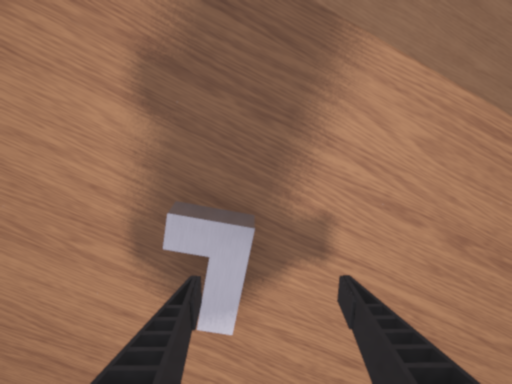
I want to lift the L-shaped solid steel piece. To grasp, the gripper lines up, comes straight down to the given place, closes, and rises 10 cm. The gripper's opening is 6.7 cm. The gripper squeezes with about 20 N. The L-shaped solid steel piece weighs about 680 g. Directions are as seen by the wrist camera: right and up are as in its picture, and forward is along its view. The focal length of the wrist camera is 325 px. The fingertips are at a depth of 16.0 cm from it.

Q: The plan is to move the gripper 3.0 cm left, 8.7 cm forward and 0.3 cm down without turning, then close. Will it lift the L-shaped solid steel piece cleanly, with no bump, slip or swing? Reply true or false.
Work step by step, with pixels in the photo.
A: Open fingertips: (180, 258) and (269, 258)
Their height above the table: 1.1 cm
Way in: clear.
The fingers overlap it by 1.5 cm from their tips.
Width at the pads: 2.9 cm
Once gripped, the pads press on it about 10° from head-on.
Weight: about 680 g
Center of mass: (217, 260), 0.8 cm horizontally from the middle of where it's gripped
The pads can hold that.
Answer: true

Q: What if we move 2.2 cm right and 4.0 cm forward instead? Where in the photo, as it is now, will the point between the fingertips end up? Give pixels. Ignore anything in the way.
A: (303, 268)

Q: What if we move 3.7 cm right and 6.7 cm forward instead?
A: (319, 259)

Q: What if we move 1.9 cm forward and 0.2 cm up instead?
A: (268, 274)

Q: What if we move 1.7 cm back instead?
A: (271, 300)
